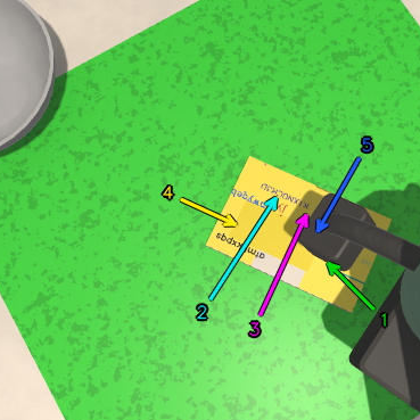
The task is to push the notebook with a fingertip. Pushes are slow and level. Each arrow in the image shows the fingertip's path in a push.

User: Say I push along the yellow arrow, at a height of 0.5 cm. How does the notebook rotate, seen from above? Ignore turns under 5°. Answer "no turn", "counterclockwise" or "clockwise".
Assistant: no turn
